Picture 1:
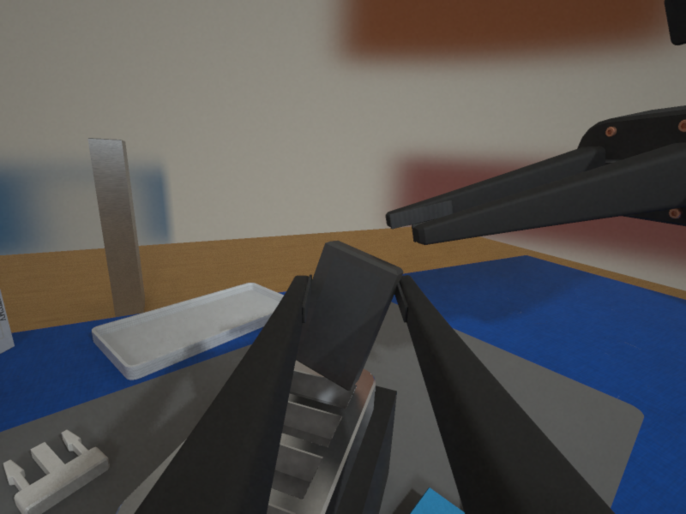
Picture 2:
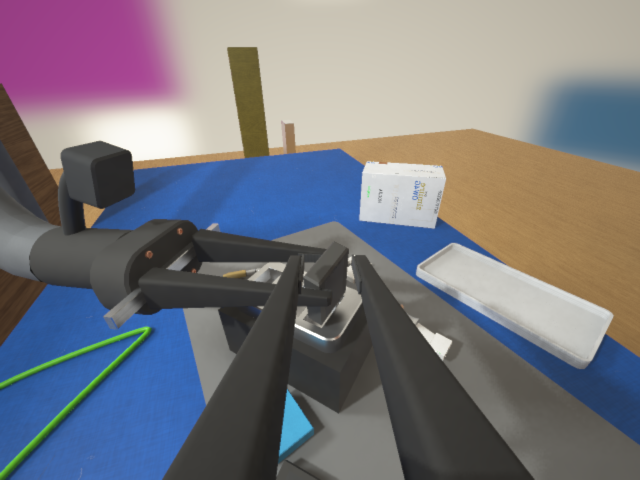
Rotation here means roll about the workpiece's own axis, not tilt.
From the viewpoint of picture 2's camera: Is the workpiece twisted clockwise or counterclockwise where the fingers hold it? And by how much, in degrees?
clockwise, 23°

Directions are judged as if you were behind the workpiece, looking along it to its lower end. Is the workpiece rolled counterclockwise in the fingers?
no

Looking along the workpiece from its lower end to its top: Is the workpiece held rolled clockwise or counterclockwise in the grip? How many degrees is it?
counterclockwise, 23°

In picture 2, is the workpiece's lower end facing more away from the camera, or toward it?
away
